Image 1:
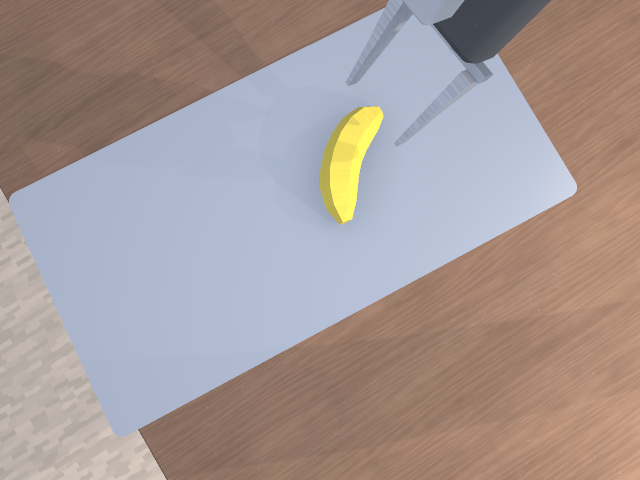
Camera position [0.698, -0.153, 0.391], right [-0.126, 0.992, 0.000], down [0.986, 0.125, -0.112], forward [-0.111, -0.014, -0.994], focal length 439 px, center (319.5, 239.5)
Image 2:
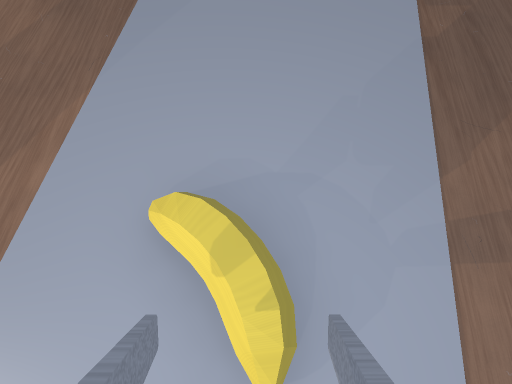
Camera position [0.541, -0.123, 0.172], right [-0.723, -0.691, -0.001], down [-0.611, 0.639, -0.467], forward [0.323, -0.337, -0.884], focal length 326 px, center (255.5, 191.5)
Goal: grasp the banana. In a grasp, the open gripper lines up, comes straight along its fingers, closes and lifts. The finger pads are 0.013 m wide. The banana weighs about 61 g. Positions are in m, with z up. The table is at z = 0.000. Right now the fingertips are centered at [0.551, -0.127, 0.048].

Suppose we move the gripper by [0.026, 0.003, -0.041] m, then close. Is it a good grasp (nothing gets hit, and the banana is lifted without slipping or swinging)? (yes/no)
no

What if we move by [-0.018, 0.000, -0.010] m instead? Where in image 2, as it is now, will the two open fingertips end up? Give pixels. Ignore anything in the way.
[196, 370] and [362, 370]

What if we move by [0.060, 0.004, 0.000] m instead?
[58, 228] and [205, 228]

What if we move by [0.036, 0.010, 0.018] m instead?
[49, 268] and [231, 268]

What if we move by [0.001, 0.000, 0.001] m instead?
[154, 327] and [325, 327]

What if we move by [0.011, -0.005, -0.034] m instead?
[171, 310] and [301, 310]

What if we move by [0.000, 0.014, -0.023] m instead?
[145, 363] and [295, 363]

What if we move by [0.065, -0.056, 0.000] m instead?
[165, 135] and [291, 135]

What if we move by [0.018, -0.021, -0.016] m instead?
[181, 265] and [318, 265]
